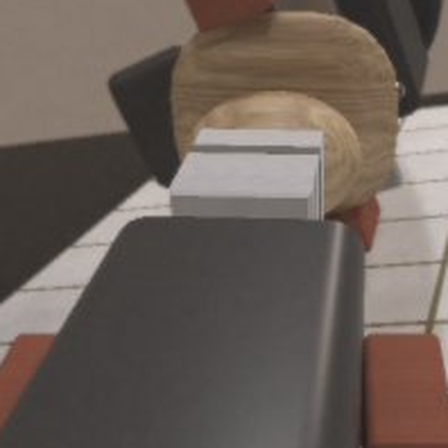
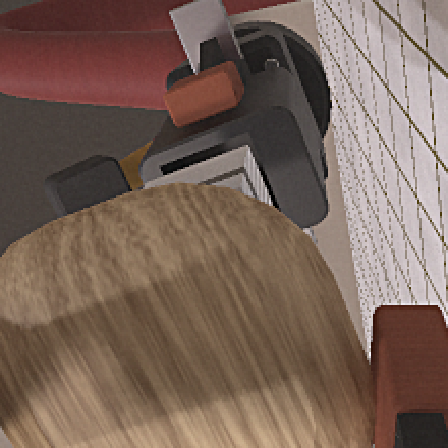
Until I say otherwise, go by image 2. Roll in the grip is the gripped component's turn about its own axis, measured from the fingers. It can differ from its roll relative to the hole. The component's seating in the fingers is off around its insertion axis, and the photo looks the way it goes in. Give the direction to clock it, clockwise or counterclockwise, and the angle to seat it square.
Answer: clockwise, 21°

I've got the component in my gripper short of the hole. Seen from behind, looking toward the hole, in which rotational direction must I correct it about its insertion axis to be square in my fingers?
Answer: Clockwise

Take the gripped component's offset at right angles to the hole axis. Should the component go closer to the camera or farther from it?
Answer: Farther
